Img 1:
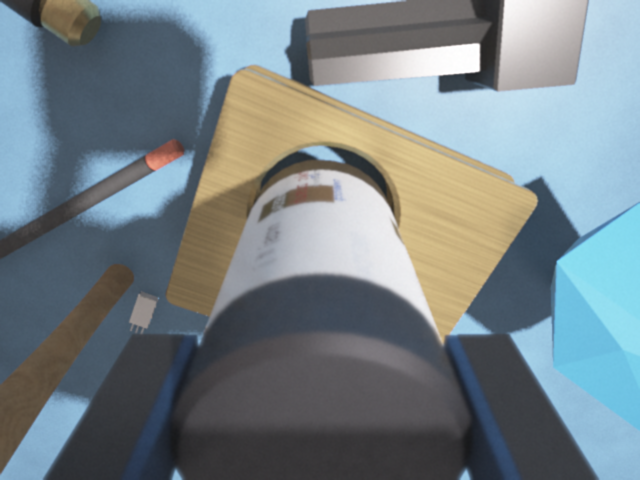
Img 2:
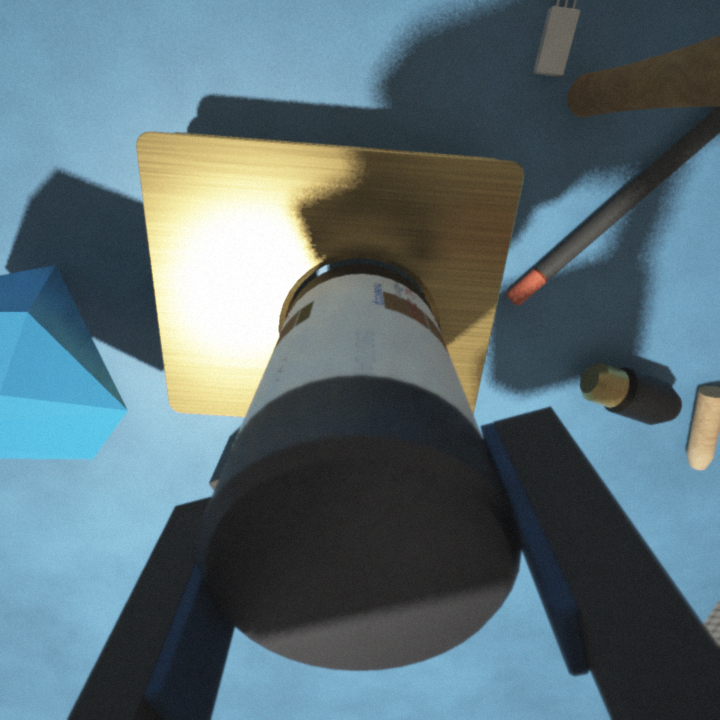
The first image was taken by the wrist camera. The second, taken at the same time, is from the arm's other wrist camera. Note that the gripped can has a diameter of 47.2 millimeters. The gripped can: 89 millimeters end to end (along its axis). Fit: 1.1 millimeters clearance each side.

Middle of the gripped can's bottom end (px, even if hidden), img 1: x=321, y=226
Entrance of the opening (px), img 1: x=323, y=218
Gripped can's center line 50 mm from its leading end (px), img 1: x=321, y=313
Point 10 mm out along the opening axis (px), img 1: x=323, y=230
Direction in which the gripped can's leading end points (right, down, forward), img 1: [0.00, -0.43, 0.90]
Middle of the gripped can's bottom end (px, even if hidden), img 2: x=360, y=335
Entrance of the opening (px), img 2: x=359, y=334
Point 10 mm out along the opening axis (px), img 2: x=359, y=347
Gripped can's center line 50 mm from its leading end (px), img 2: x=360, y=424
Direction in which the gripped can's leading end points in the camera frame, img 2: [0.00, -0.43, 0.90]
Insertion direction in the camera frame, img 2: [0.00, -0.43, 0.90]
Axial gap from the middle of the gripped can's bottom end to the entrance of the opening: 4 mm
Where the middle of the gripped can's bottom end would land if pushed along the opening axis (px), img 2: x=360, y=330
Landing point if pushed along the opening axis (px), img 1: x=321, y=221

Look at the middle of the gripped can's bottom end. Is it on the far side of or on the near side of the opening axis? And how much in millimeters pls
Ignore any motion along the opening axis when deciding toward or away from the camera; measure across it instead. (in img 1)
Far side, 1 mm

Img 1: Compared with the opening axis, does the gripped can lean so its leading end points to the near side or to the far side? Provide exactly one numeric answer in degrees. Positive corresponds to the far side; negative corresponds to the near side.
0
